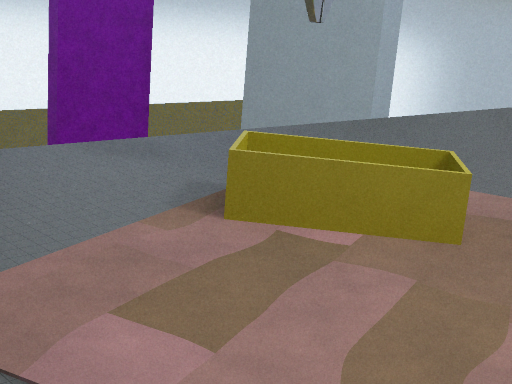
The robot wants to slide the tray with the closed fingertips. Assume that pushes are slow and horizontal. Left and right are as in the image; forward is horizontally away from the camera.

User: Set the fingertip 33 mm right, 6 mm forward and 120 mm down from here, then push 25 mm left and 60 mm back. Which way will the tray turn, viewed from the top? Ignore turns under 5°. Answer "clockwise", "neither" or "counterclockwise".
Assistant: counterclockwise
